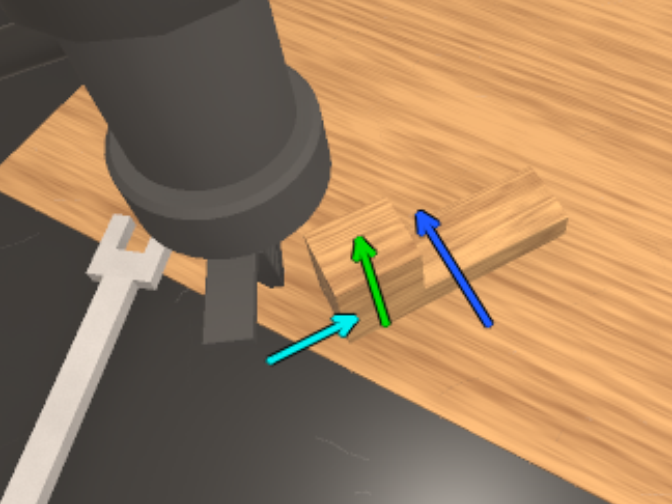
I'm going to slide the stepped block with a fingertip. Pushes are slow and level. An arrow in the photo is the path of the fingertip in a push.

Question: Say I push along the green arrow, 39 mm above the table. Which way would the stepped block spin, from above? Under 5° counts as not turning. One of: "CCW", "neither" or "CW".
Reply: CW
